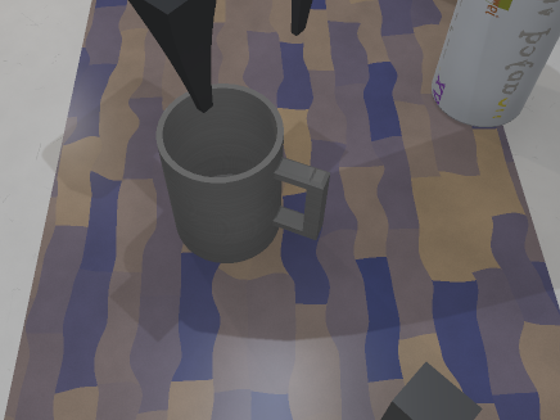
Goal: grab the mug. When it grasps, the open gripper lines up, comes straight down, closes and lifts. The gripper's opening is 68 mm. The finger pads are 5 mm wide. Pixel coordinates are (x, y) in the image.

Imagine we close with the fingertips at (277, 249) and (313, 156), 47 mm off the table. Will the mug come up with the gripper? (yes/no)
yes
